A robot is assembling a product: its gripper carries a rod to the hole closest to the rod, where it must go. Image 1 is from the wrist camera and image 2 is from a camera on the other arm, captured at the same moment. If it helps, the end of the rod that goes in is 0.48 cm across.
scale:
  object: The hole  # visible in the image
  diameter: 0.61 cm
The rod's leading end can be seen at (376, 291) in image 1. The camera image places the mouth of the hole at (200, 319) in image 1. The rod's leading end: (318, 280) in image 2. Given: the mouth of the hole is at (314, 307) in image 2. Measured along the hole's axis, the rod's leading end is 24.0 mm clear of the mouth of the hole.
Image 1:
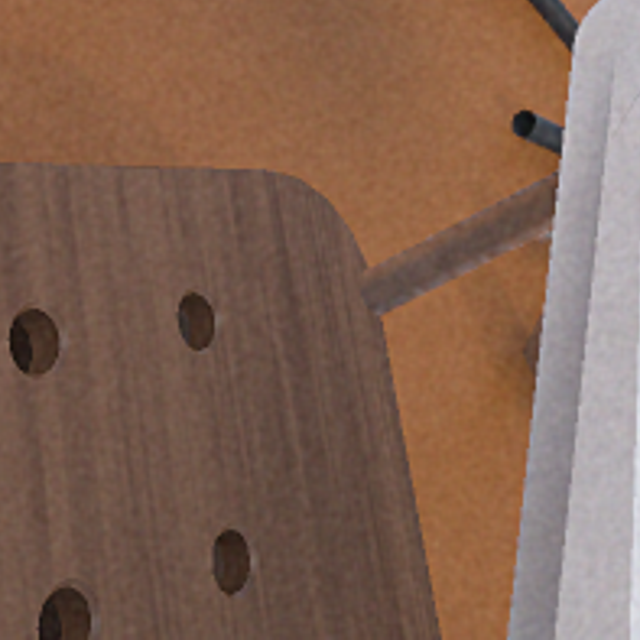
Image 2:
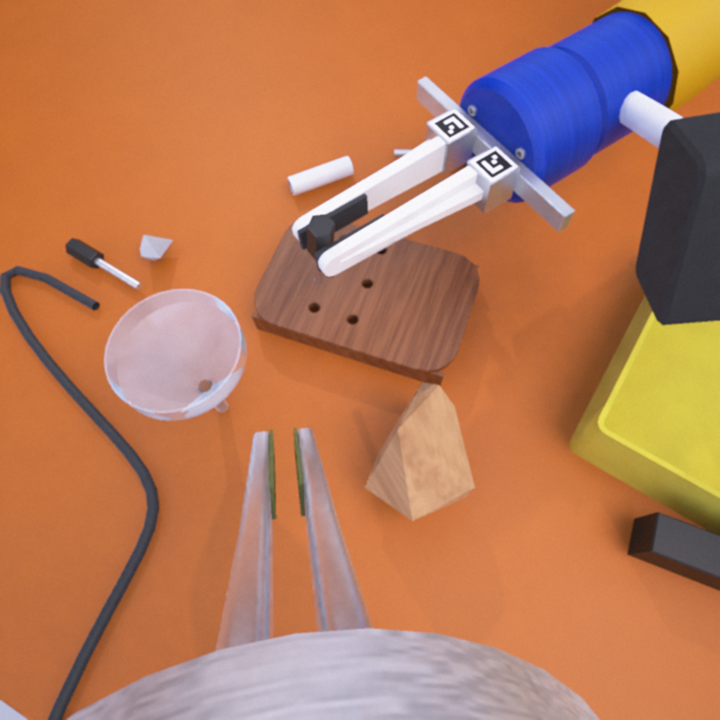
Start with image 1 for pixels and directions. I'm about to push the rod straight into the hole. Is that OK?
No. Tilt the rod's tail end 7° toward the bottom of the picture and 9° away from the viewer, pivoting on its tip. Move the rod 2.9 mm toward the top of the picture and 4.4 mm away from the viewer. Then slide it straight in.
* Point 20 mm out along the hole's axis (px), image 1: (358, 267)
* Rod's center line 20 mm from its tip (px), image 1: (527, 214)
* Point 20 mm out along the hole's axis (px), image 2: (310, 288)
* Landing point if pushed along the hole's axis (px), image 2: (323, 304)
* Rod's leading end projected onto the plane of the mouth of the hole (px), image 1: (180, 356)

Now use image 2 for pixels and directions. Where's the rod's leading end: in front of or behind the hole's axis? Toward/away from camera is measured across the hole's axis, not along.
Behind

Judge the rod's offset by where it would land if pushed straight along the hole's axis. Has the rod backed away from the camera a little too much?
Yes

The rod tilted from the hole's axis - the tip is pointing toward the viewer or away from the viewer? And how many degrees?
Away, 10°
